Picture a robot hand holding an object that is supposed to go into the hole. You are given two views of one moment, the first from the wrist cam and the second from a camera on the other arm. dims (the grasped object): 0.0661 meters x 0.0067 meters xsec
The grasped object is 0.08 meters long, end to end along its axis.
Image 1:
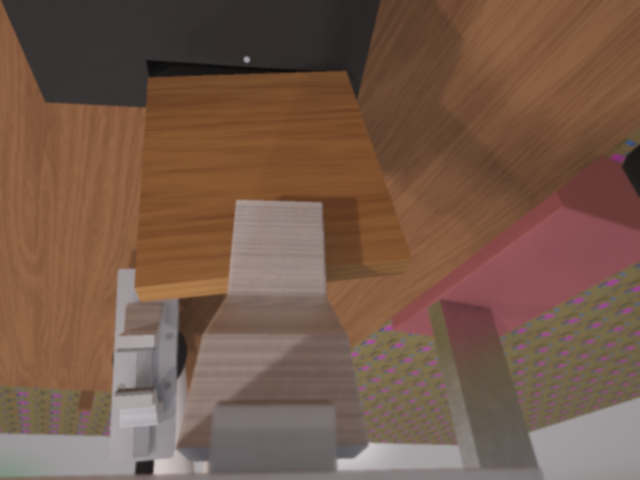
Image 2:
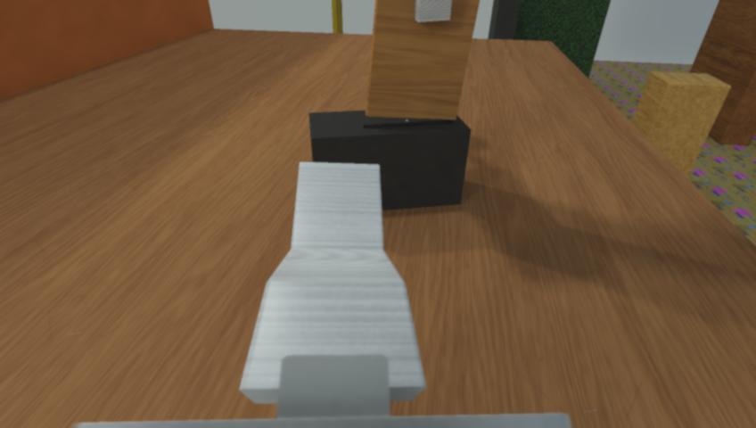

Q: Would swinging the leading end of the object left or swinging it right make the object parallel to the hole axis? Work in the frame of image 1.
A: right
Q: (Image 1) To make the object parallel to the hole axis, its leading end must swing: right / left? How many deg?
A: 6° right
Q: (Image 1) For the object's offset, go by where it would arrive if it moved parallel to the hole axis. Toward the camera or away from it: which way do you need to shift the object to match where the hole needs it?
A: Away
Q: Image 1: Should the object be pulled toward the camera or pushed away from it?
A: pushed
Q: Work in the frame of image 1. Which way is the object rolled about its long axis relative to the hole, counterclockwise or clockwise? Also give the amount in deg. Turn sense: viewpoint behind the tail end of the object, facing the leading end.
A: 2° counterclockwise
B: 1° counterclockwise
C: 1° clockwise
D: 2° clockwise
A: A
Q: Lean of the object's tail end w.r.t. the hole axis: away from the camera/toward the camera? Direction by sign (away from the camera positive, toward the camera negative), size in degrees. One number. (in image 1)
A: -2
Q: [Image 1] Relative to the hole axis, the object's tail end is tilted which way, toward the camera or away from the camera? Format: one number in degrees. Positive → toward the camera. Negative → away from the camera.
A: 2
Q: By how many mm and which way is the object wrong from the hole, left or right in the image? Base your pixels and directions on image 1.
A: 1 mm right
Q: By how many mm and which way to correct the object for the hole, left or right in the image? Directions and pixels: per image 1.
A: 1 mm left
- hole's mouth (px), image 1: (246, 75)
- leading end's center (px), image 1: (251, 82)
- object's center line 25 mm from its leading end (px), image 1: (258, 130)
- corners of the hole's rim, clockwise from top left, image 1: (145, 60), (341, 73), (338, 89), (149, 78)
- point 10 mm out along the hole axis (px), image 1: (246, 94)
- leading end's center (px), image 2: (411, 116)
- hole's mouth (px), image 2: (409, 124)
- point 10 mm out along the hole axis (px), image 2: (409, 110)
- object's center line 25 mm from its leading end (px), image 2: (416, 81)
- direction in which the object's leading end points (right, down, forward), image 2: [-0.10, 0.86, 0.50]
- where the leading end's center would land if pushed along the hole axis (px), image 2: (410, 123)
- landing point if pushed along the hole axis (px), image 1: (251, 73)
